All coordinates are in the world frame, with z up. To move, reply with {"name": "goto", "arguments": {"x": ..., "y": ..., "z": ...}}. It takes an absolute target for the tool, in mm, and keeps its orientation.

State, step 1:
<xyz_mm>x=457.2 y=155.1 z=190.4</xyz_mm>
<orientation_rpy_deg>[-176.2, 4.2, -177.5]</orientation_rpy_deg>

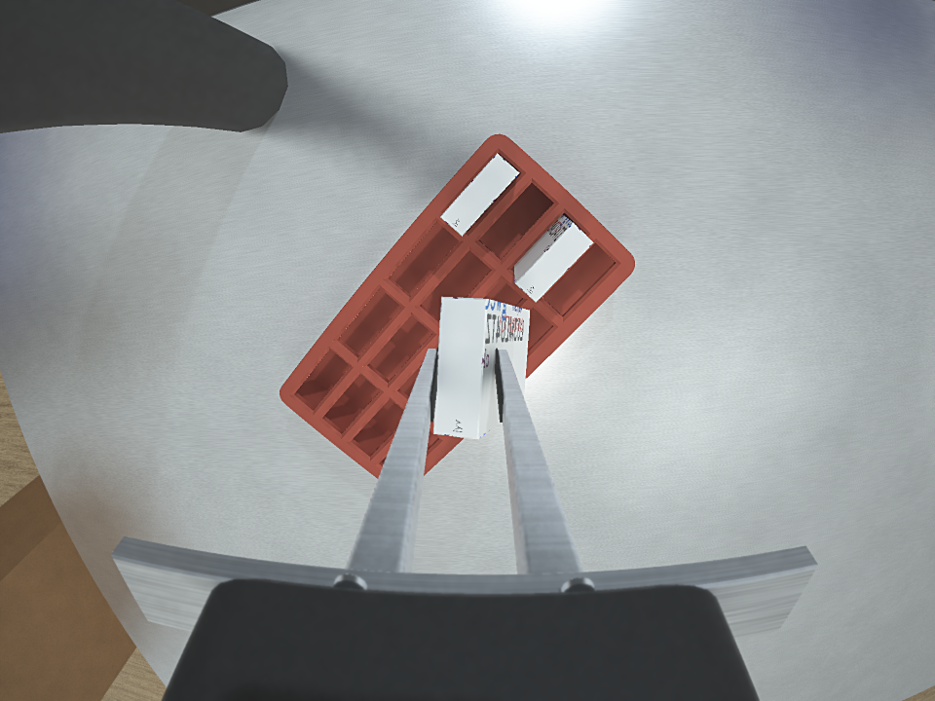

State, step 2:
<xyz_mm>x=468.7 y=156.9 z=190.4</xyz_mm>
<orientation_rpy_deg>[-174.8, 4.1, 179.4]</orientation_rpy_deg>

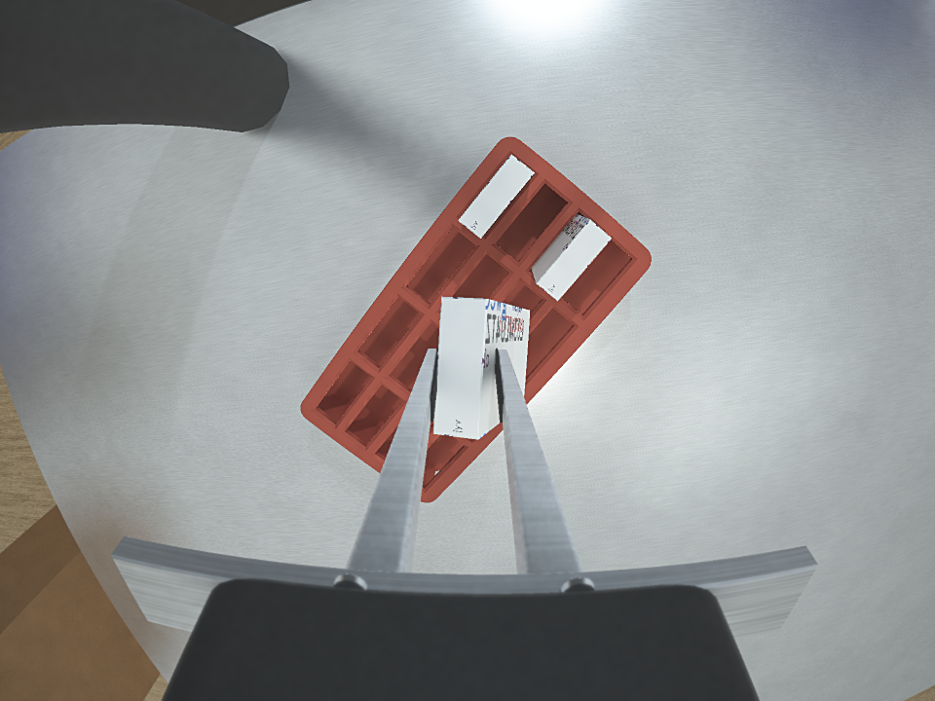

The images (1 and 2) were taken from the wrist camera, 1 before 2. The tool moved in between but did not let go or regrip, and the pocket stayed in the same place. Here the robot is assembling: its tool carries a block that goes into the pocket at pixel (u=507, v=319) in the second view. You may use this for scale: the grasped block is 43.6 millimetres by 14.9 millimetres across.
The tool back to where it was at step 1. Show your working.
Now at x=468.7 y=156.9 z=190.4
Move by x=-11.5 y=-1.8 z=0.0
x: 468.7 - 11.5 = 457.2
y: 156.9 - 1.8 = 155.1
z: 190.4 + 0.0 = 190.4
So: {"name": "goto", "arguments": {"x": 457.2, "y": 155.1, "z": 190.4}}
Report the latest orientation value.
[-174.8, 4.1, 179.4]
